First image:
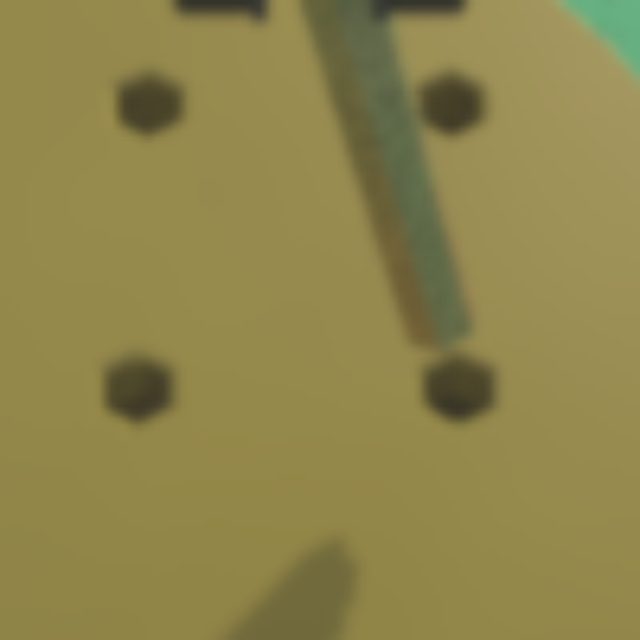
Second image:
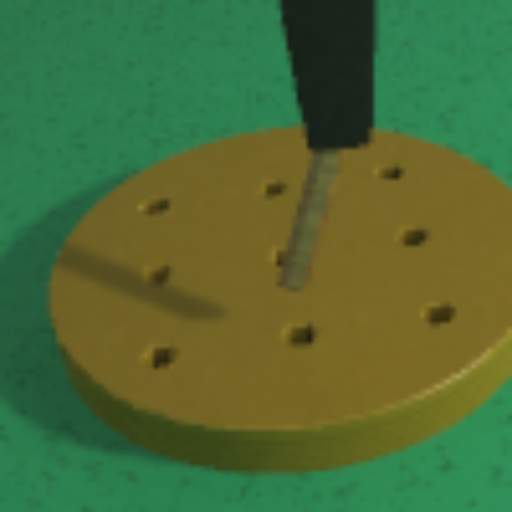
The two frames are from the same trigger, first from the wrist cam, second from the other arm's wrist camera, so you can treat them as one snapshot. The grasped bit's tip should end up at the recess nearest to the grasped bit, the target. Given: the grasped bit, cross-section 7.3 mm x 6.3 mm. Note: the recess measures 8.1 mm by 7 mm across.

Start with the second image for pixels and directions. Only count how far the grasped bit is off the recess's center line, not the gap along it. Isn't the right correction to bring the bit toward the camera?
Yes
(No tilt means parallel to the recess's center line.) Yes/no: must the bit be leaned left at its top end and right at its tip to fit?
yes
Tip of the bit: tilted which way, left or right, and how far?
21° to the left
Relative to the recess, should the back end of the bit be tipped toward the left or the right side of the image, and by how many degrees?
Toward the left side, 21 degrees
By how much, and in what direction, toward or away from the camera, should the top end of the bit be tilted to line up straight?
18° toward the camera
